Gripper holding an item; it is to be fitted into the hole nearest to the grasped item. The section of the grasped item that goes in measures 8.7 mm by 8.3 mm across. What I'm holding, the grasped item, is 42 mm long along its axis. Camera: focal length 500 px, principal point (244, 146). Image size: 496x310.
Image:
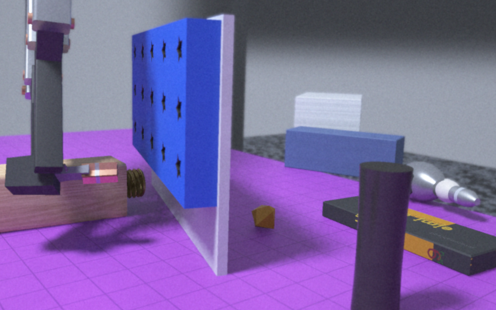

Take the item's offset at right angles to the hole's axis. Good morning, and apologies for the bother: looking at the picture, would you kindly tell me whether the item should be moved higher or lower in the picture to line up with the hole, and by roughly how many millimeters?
Higher, by 7.0 mm
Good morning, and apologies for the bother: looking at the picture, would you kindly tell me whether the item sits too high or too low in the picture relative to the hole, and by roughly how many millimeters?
Too low, by 7.0 mm
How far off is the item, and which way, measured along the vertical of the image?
7.0 mm toward the bottom
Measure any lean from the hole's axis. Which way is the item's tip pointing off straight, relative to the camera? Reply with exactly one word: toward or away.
toward
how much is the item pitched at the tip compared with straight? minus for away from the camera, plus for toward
+9.8°
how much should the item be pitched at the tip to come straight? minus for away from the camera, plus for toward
-9.8°
